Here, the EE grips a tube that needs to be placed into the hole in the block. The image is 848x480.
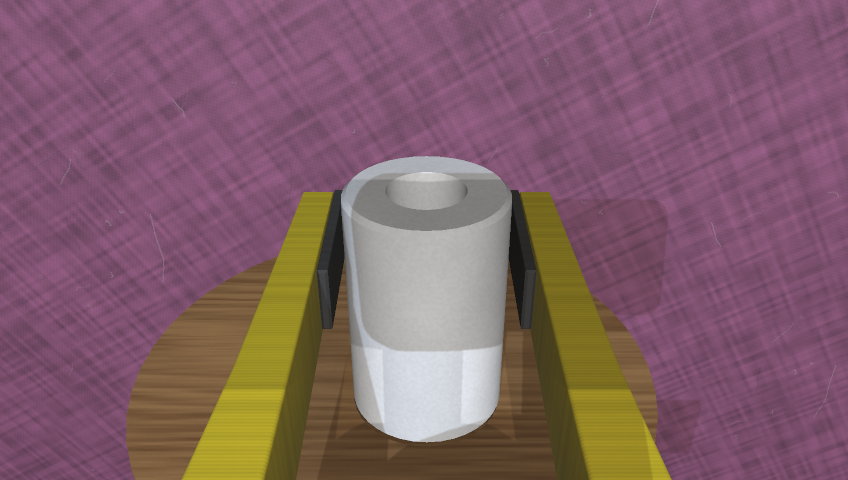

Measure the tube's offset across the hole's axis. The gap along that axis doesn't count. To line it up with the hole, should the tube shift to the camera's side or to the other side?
the other side

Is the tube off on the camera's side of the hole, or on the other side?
the camera's side
